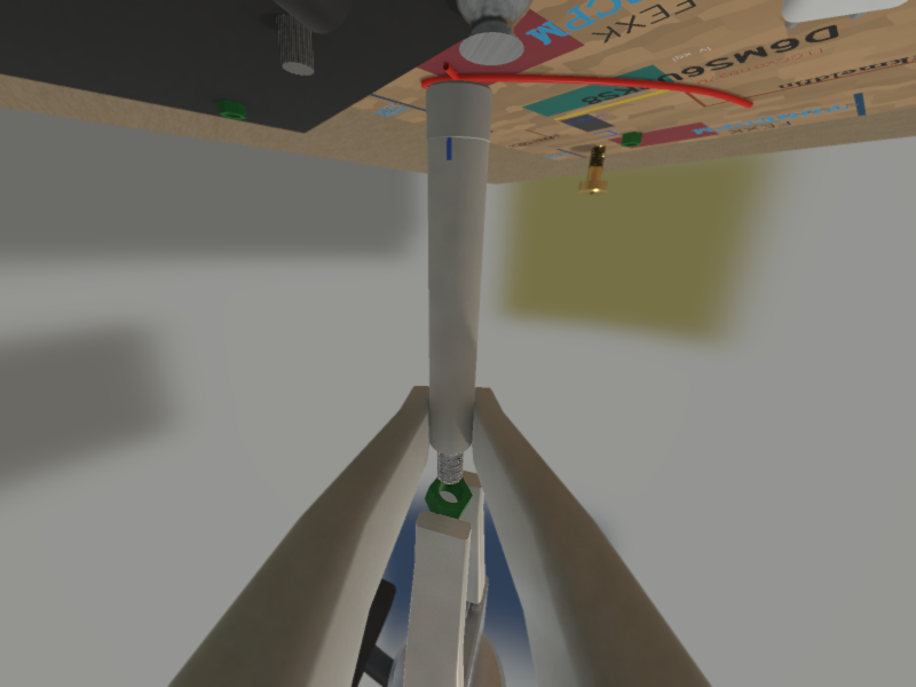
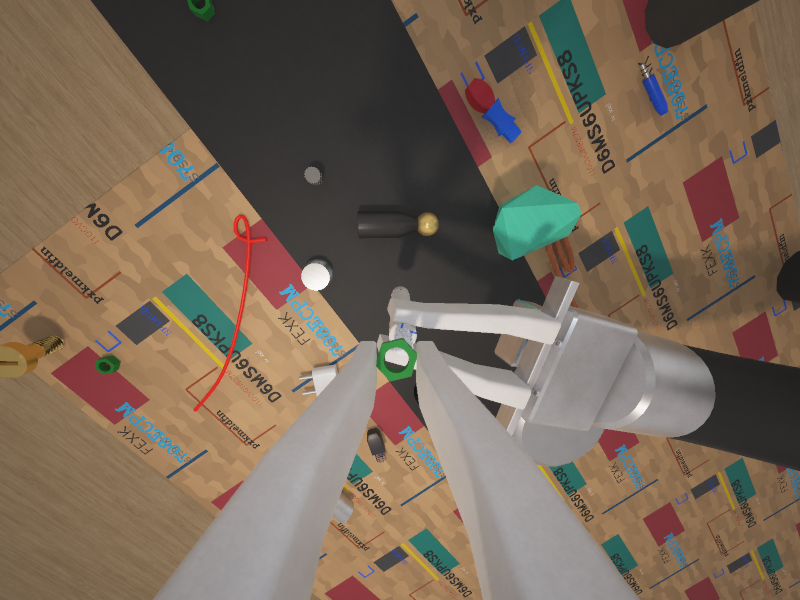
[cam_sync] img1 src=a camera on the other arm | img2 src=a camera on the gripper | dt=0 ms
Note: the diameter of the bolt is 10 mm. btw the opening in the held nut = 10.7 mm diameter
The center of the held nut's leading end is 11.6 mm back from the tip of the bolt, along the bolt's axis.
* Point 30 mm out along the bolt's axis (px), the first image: (448, 528)
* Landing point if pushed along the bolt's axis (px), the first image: (452, 468)
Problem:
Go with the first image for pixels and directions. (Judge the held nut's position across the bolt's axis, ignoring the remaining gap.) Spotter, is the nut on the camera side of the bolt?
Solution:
No
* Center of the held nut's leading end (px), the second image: (396, 357)
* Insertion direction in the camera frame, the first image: [0.03, -0.91, -0.42]
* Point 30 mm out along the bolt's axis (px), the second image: (405, 377)
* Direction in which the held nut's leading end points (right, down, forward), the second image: [0.02, 0.05, 1.00]
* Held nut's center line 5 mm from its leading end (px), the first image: (448, 497)
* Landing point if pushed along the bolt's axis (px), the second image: (396, 347)
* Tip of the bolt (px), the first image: (450, 474)
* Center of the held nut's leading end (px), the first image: (451, 490)
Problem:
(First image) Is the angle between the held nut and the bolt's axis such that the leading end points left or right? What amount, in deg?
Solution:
15 degrees right
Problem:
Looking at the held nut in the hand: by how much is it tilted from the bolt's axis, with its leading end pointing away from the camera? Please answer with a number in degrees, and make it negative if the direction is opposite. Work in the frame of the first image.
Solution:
-6
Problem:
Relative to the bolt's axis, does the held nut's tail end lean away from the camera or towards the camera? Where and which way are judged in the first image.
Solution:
Away
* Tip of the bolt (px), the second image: (403, 347)
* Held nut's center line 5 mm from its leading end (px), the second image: (396, 359)
